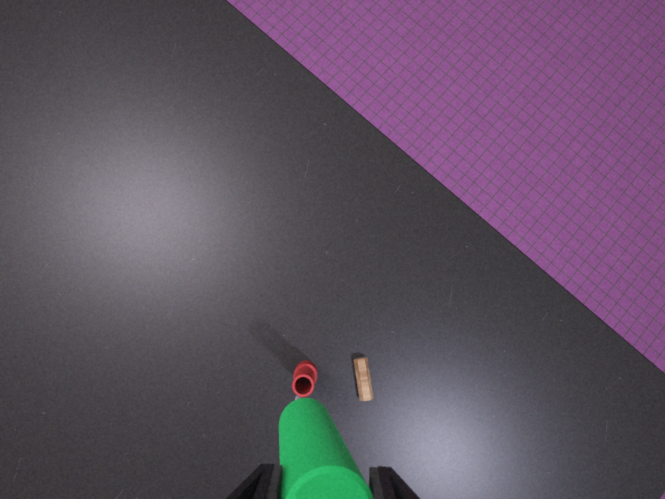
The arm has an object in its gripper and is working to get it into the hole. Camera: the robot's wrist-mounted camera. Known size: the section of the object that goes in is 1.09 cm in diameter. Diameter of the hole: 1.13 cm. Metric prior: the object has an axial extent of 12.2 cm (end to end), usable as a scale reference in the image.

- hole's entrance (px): [303, 385]
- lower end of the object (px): [297, 397]
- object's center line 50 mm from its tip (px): [304, 424]
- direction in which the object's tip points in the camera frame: [-0.13, 0.15, 0.98]
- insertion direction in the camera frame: [-0.03, 0.16, 0.99]

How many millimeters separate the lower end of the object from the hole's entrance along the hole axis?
Hard to tell when looking along the axis: about 63 to 94 mm. A look from the side would settle it.
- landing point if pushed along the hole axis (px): [303, 375]

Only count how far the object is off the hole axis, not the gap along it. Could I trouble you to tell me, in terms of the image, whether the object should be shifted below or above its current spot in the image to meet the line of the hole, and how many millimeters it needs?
Below, 7 mm

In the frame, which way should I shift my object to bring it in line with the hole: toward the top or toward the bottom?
bottom
